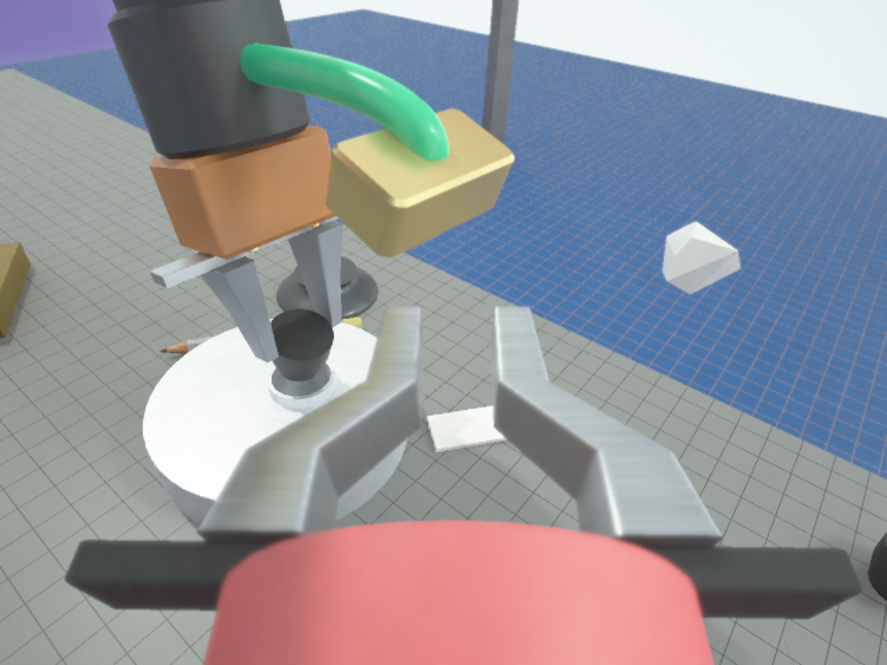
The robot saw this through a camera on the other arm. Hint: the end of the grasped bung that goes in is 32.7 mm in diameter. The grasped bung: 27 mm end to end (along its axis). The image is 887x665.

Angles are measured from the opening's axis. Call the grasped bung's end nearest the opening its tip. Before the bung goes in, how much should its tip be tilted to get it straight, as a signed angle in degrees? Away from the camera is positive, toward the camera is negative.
-14°
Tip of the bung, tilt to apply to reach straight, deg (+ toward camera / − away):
14°
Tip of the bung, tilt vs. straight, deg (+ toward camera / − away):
-14°
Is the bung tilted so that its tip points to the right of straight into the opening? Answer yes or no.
no
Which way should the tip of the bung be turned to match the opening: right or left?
Right
